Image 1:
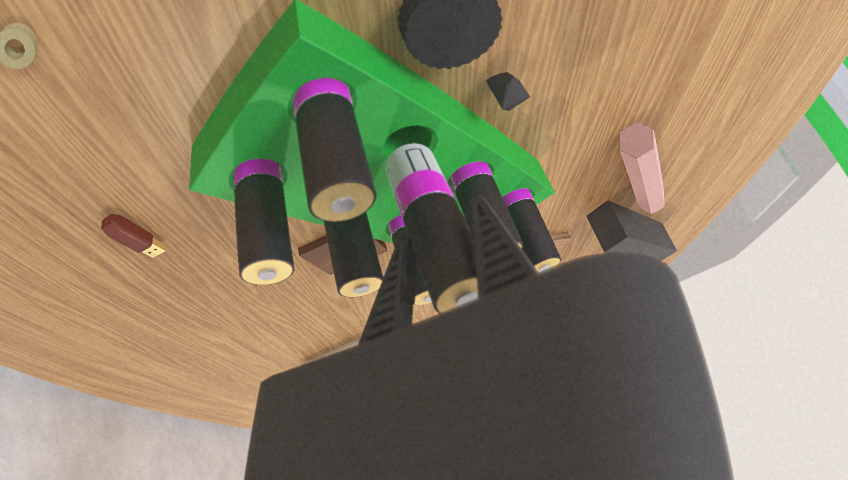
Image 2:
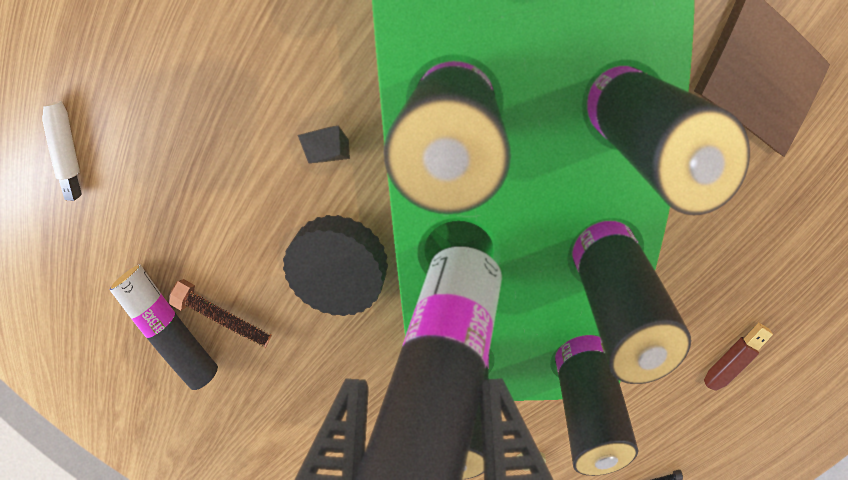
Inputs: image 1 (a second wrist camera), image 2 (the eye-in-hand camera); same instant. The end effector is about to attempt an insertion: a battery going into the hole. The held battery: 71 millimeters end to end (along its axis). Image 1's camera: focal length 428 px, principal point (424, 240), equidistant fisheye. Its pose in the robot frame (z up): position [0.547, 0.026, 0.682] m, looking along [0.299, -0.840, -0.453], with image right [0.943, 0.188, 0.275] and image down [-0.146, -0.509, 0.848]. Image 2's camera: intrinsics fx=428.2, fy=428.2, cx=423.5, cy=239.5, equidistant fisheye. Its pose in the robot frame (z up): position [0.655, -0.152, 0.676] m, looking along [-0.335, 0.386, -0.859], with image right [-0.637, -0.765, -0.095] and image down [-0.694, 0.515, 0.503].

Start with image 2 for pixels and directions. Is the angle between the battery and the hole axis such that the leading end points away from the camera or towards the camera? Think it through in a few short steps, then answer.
Leading end at (465, 273)
50 mm back along its center line: (423, 430)
If it were straight, that would be at (460, 414)
The difference has a component of 23.6 px away from the camera
At about 2.69 px/mm, that's 23.6 / 2.69 = 8.8 mm
Its back end leans asin(8.8 / 50) = 10° that way, so its leading end points towards the camera
Final answer: Towards

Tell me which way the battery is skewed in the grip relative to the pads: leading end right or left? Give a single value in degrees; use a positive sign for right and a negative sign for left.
14

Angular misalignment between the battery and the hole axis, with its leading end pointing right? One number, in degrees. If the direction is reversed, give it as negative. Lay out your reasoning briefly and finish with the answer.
Leading end at (465, 273)
50 mm back along its center line: (423, 430)
If it were straight, that would be at (460, 414)
The difference has a component of 37.1 px left
At about 4.79 px/mm, that's 37.1 / 4.79 = 7.7 mm
Its back end leans asin(7.7 / 50) = 9° that way, so its leading end points right
Final answer: 9

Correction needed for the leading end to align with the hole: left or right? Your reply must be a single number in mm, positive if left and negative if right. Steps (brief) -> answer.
Leading end at (465, 273), hole at (458, 255)
Gap along the axis ≈ 8.7 mm
Pushed straight in, it lands at (466, 257)
Its miss has a component of 7.3 px right
Scale that way ≈ 3.25 px/mm
Offset = 7.3 / 3.25 = 2.2 mm
Final answer: 2.2

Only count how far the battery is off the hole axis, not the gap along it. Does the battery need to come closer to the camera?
Yes.

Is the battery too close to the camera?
No.
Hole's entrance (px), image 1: (409, 146)
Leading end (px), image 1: (409, 163)
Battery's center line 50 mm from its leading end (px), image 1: (446, 250)
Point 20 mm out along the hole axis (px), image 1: (422, 182)
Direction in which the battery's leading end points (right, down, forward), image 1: [-0.27, -0.71, 0.65]
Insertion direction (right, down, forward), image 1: [-0.27, -0.85, 0.45]
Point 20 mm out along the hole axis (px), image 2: (456, 294)
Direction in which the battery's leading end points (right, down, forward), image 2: [0.24, -0.64, 0.73]
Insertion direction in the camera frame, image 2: [0.10, -0.50, 0.86]
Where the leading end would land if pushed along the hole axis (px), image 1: (404, 148)
